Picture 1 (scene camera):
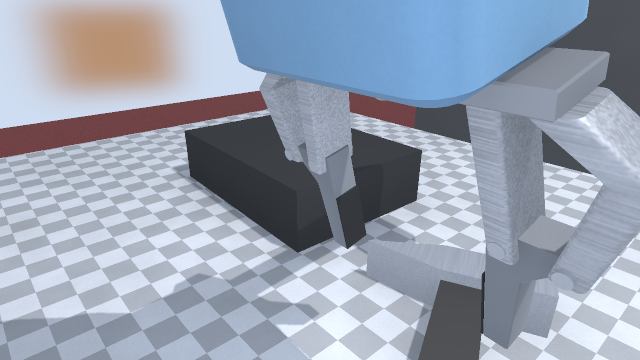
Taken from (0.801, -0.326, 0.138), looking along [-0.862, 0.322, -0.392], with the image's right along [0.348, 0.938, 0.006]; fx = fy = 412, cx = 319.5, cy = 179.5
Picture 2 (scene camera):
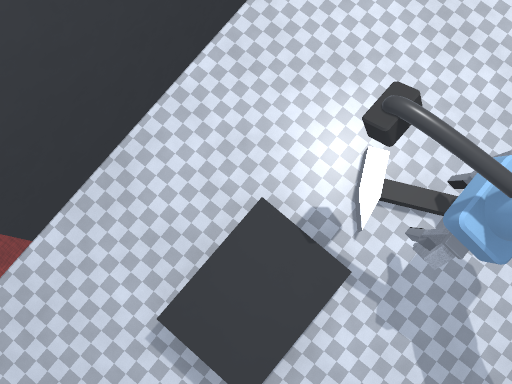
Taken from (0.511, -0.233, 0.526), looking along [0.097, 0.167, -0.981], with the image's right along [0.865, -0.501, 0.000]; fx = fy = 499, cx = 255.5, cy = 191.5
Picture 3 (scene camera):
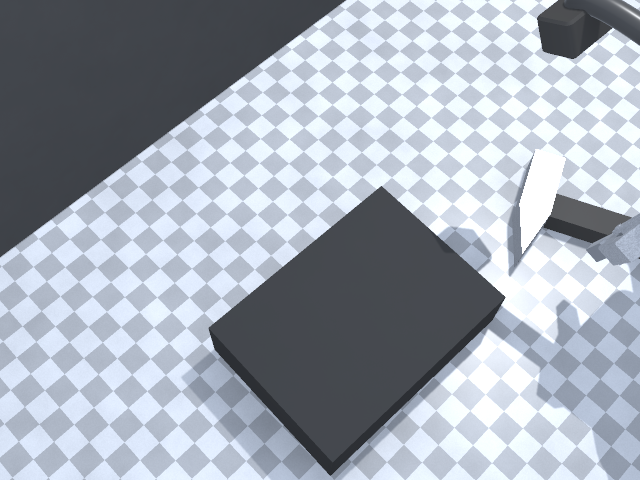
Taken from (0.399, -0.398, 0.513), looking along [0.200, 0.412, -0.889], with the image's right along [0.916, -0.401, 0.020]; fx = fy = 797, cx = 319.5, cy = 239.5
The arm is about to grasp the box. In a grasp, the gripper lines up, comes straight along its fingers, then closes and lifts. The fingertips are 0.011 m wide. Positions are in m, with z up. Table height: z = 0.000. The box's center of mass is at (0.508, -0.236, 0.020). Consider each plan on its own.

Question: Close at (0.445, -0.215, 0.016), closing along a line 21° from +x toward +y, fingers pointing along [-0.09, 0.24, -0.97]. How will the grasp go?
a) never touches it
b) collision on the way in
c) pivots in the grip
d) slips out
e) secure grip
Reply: b

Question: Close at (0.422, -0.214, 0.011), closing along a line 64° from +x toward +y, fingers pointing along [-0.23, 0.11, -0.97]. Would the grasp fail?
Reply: Yes
